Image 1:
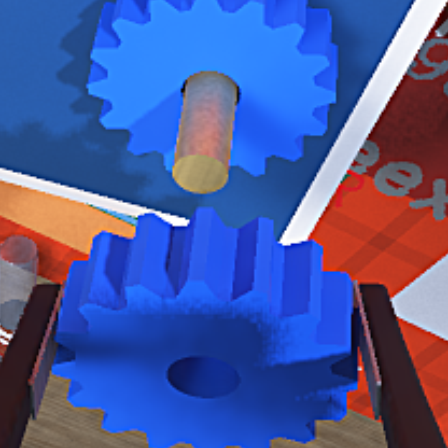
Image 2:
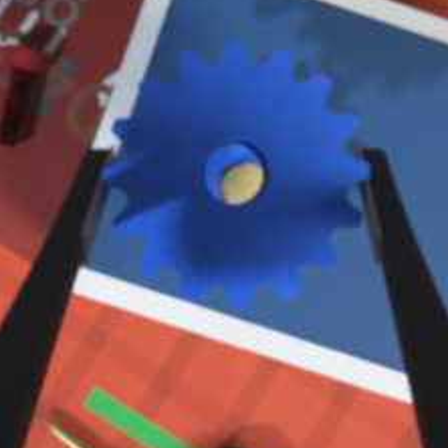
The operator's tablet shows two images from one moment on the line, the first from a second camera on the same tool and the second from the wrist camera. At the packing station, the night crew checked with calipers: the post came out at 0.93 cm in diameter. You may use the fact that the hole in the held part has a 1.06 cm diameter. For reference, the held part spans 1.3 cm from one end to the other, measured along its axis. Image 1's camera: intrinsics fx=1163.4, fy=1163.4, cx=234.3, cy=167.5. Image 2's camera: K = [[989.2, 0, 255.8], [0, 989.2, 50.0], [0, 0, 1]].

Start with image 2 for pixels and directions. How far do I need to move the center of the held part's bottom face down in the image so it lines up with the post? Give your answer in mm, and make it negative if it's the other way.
2.1
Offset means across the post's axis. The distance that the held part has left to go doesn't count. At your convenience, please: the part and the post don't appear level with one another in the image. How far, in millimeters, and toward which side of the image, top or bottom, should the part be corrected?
Toward the bottom, 2.1 mm
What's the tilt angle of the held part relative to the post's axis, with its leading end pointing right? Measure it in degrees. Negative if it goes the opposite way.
0
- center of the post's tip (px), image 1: (199, 174)
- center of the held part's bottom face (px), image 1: (211, 306)
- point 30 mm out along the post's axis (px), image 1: (180, 321)
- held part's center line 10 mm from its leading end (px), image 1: (205, 361)
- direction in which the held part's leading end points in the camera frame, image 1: [0.08, -0.71, 0.70]
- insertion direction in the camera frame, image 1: [0.08, -0.71, 0.70]
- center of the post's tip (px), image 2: (247, 186)
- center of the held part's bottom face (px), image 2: (233, 174)
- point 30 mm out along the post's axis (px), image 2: (258, 186)
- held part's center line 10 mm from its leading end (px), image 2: (236, 173)
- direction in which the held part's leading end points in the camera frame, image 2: [-0.08, 0.14, 0.99]
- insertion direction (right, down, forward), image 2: [-0.08, 0.14, 0.99]
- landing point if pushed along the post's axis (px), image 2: (226, 176)
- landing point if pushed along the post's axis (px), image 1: (225, 184)
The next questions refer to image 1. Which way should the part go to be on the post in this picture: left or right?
left
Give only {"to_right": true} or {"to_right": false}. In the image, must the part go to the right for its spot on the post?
{"to_right": false}
